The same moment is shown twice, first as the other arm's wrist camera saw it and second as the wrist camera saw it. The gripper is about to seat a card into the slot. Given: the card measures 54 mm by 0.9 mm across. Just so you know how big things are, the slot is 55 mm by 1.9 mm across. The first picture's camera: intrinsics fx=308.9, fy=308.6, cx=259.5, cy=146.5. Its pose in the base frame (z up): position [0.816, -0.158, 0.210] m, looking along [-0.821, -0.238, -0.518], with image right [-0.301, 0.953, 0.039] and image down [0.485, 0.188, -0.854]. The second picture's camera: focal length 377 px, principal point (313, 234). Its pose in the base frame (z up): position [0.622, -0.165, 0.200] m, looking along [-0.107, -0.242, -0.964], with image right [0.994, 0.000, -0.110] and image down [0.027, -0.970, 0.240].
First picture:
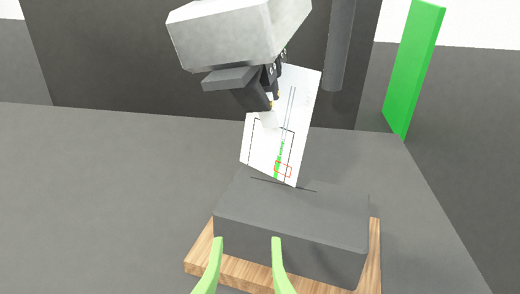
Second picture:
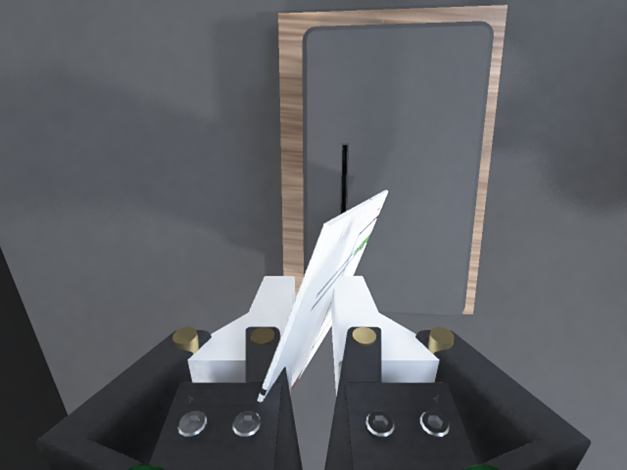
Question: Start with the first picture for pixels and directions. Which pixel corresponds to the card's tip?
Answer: (265, 173)

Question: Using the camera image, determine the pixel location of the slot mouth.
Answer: (283, 183)

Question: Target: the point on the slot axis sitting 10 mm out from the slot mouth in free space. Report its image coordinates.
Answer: (284, 174)

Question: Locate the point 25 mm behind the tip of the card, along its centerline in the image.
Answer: (271, 144)

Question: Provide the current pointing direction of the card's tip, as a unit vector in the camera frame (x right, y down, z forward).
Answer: [-0.15, 0.91, 0.38]

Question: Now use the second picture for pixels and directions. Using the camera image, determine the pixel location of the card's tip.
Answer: (358, 258)

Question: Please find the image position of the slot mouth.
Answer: (343, 216)

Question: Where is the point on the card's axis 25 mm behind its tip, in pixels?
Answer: (345, 276)

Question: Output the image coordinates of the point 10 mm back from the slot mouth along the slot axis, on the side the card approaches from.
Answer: (342, 221)

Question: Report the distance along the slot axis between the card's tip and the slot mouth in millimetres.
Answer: 12 mm

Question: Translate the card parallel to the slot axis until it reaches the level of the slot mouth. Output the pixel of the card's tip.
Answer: (358, 249)

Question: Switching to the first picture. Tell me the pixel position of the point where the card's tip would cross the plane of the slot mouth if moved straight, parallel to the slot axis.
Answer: (265, 184)

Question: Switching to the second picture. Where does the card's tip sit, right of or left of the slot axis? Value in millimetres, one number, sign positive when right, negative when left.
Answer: +6

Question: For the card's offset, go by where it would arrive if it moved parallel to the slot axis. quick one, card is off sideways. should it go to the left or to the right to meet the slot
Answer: to the left

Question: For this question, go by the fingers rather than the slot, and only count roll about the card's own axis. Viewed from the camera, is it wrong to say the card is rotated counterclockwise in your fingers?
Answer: Yes

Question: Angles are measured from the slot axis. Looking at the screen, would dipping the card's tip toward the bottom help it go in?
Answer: No

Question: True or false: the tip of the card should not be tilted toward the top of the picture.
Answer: False

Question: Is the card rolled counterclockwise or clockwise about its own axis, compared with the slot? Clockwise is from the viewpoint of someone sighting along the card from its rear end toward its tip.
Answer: Clockwise

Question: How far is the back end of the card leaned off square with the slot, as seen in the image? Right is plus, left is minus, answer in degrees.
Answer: -10.0°

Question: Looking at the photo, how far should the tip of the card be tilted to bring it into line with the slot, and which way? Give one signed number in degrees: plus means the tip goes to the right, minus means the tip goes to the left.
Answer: -10.0°

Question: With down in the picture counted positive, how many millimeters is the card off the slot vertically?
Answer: 13 mm

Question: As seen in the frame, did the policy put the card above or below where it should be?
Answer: Below

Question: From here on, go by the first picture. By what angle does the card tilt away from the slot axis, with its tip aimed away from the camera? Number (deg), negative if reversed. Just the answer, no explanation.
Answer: -9.0

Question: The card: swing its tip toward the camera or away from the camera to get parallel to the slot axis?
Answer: Away
